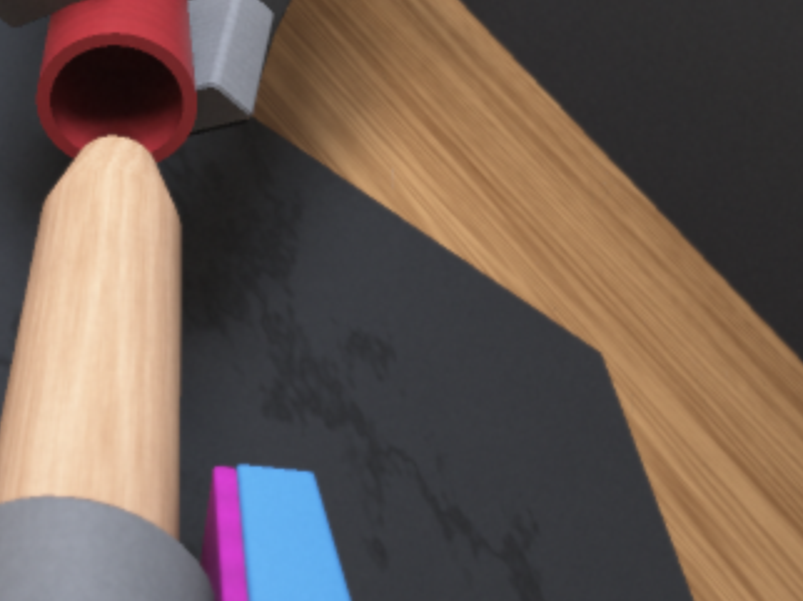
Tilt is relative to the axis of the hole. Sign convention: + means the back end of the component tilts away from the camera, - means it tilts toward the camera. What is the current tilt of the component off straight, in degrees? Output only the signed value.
+2
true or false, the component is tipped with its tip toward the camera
true
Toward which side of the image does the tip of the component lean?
Right
